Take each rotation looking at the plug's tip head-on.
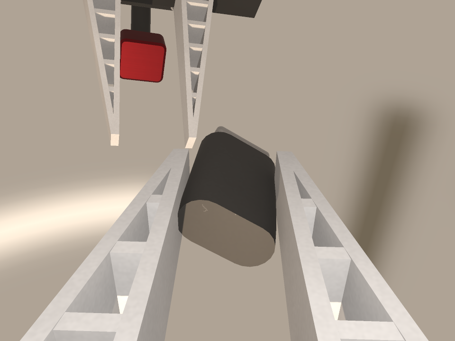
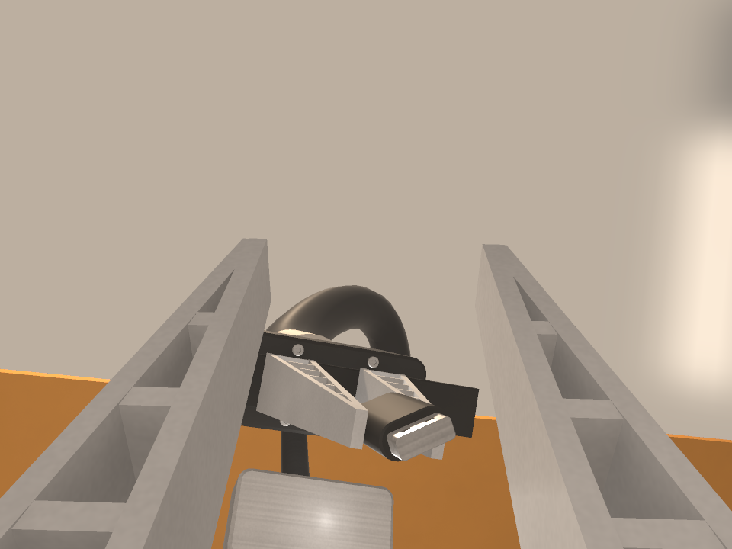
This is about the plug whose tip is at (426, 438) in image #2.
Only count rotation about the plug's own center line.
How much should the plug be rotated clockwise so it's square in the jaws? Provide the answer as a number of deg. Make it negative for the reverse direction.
29

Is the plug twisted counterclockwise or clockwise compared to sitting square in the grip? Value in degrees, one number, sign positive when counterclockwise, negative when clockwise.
29

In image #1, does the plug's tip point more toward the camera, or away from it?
Away
